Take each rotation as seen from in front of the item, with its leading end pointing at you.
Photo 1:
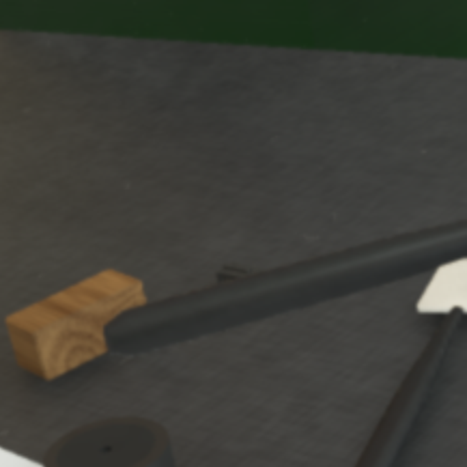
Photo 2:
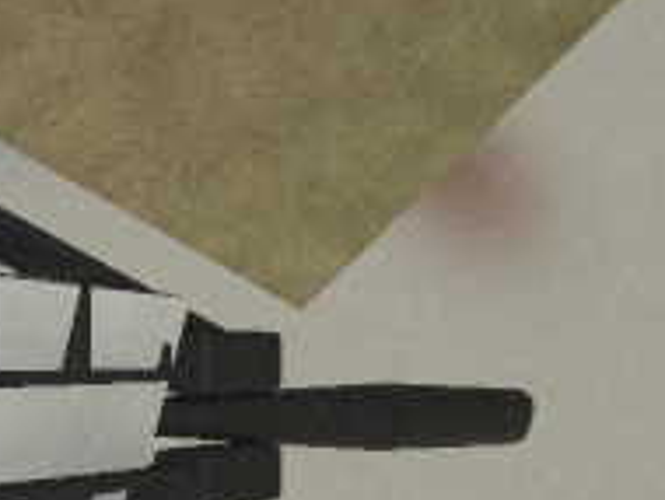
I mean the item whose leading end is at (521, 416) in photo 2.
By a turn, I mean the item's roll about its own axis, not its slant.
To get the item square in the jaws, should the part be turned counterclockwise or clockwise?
Clockwise
